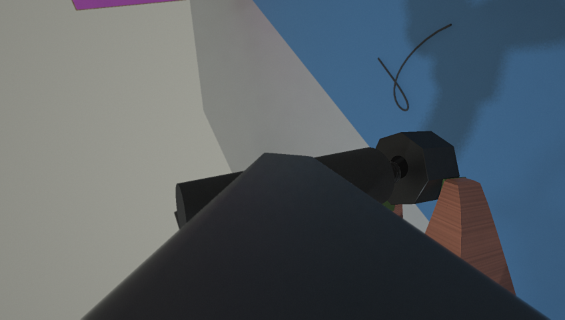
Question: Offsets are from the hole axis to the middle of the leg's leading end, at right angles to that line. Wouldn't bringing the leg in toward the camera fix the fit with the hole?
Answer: No
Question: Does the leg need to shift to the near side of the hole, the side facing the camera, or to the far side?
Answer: far
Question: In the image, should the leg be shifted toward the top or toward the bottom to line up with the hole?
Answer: Toward the top
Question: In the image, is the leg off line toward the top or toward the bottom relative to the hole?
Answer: Toward the bottom
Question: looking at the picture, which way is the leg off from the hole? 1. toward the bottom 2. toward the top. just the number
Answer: 1
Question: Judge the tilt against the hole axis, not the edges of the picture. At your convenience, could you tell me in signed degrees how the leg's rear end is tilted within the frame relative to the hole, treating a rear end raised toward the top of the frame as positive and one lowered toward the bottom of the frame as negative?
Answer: -3°
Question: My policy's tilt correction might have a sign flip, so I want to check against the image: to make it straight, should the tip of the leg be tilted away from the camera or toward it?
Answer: The tip should be tilted toward the camera.
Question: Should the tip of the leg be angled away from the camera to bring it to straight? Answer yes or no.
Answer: no
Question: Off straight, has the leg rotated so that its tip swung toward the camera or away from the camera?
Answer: Away from the camera
